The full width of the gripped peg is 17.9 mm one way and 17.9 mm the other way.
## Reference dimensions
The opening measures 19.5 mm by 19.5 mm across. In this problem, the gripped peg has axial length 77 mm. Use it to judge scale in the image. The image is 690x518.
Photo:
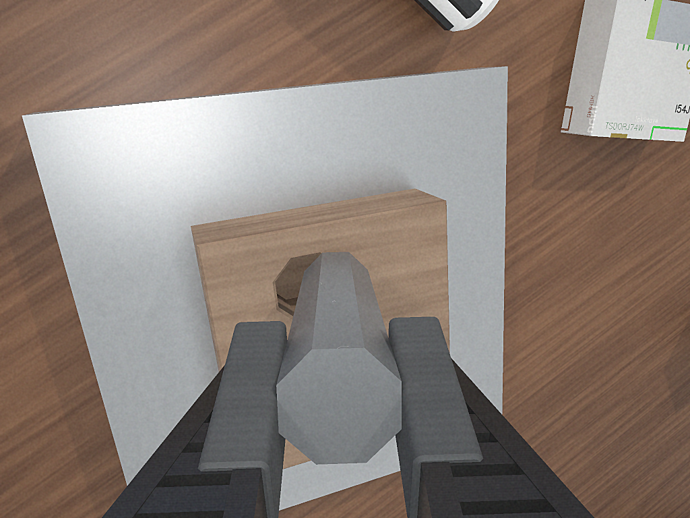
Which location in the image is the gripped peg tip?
[336, 283]
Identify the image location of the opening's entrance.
[309, 288]
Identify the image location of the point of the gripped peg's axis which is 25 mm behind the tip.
[337, 307]
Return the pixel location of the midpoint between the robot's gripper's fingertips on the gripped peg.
[338, 352]
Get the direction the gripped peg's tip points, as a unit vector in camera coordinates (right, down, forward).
[-0.02, -0.20, 0.98]
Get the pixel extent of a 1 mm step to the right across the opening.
3.3
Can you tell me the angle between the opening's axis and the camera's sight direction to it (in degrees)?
26
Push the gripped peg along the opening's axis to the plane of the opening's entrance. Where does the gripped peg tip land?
[327, 273]
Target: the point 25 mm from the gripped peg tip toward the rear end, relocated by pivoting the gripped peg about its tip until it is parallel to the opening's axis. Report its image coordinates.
[368, 317]
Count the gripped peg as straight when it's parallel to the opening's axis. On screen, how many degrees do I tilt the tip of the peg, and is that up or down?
7°, up
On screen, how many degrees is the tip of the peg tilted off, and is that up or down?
7°, down
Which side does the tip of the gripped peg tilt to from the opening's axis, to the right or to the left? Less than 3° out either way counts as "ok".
right
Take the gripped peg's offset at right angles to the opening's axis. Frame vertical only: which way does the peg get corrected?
Toward the bottom
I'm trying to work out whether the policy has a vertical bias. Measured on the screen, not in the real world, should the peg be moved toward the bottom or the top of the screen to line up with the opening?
Bottom
